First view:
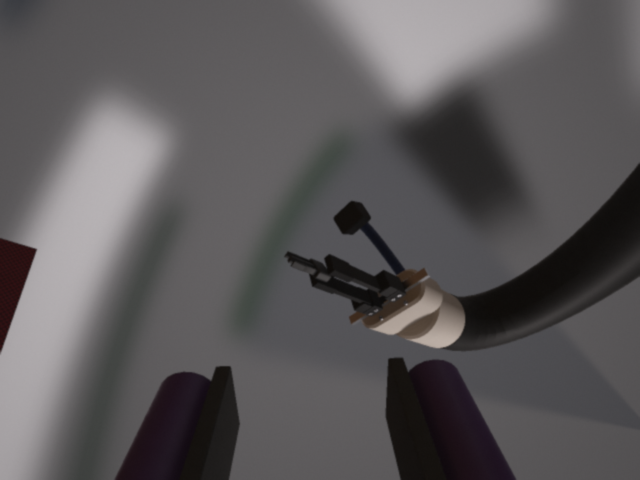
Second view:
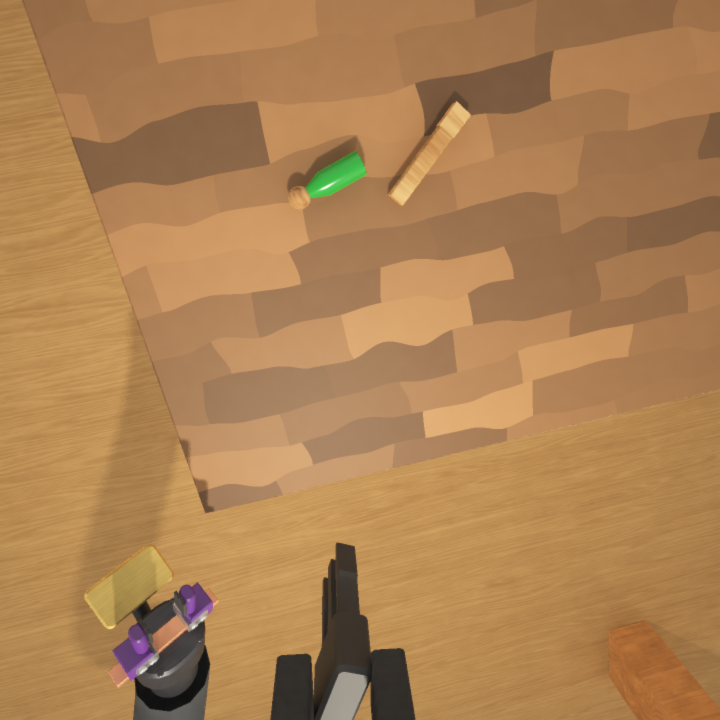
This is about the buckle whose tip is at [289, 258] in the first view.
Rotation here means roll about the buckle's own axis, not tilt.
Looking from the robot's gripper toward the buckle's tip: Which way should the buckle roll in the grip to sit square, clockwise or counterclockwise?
Counterclockwise
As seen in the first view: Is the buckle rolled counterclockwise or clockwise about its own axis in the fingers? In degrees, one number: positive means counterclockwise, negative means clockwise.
18
